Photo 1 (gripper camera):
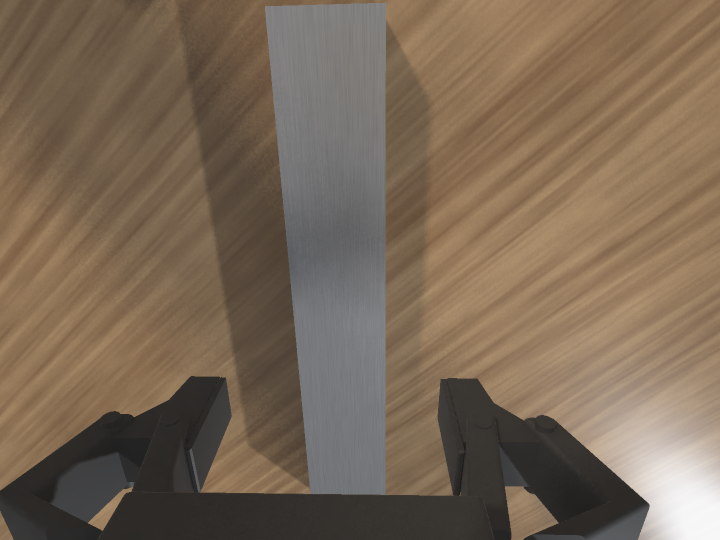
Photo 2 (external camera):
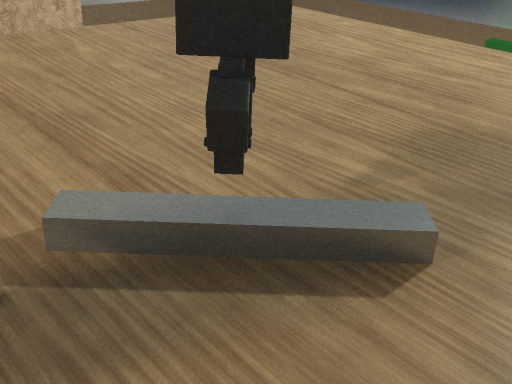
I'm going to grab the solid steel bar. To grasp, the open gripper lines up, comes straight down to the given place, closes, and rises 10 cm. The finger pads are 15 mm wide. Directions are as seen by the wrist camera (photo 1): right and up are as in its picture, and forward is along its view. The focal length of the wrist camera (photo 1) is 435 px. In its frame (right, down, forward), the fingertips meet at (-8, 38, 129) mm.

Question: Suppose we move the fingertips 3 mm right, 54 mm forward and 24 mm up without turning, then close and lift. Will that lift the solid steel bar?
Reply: Yes
